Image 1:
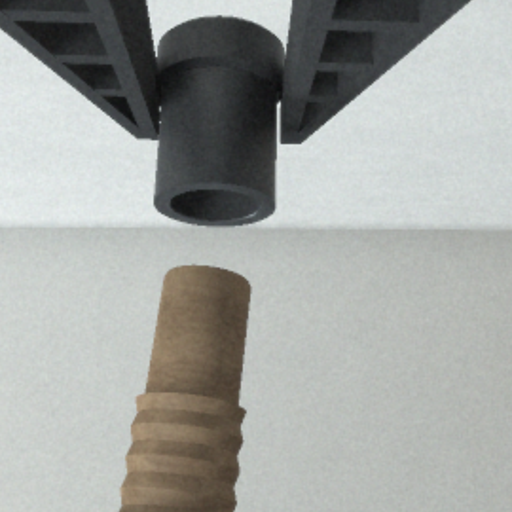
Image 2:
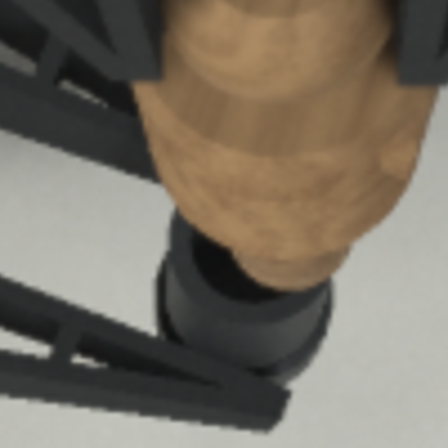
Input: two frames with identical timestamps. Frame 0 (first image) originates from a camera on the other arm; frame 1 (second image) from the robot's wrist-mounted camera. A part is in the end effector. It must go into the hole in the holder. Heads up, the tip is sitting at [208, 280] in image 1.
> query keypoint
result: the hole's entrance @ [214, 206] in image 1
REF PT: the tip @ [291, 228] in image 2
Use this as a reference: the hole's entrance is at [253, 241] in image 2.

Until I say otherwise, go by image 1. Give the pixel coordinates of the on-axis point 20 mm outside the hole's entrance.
[209, 321]

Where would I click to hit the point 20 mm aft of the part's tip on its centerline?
[191, 399]

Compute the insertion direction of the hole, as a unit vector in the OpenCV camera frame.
[0.02, -0.89, 0.46]

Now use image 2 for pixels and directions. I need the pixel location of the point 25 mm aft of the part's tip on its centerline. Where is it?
[288, 169]

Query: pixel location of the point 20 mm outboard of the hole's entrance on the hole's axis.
[262, 188]

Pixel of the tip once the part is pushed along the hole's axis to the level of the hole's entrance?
[284, 258]

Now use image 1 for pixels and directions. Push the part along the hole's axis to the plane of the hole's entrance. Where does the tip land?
[210, 214]

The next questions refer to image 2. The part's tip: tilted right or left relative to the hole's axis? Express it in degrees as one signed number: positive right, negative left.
4

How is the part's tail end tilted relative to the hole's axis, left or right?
left

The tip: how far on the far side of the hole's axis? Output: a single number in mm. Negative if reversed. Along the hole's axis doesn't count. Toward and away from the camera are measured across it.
-1.3

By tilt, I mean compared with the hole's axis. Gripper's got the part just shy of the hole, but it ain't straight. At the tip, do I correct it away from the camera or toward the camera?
Toward

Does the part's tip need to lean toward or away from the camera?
It needs to lean toward the camera.

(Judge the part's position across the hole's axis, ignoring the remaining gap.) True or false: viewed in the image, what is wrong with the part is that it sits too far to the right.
True

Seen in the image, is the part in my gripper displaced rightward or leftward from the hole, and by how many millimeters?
Rightward, 4.2 mm
